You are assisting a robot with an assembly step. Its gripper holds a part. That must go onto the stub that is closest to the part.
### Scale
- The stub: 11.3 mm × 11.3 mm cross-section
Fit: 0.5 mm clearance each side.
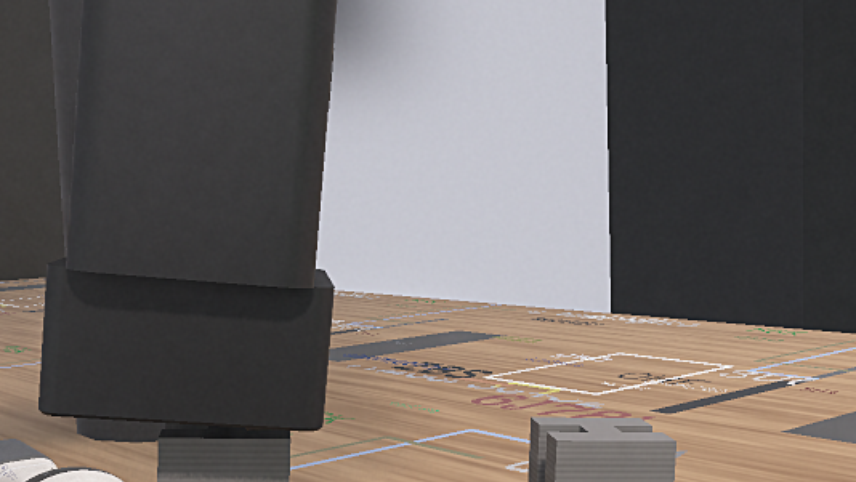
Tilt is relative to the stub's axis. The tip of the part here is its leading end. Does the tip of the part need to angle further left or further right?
Further right

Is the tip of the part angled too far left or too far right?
Too far left

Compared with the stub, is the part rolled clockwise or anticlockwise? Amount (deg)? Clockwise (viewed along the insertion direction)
0°

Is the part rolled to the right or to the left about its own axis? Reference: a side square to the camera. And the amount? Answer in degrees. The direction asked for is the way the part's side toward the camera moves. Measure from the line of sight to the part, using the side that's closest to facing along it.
3° left

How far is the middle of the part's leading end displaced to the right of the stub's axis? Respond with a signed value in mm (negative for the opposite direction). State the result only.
-3.3

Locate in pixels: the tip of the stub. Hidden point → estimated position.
[227, 425]

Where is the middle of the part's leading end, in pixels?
[190, 400]

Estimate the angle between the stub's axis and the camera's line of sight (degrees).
79

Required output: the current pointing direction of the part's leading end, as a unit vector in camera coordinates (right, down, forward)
[-0.09, 0.99, 0.10]

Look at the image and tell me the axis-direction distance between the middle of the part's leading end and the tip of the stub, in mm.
2.3

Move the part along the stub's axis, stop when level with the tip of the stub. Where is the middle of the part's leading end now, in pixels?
[190, 425]
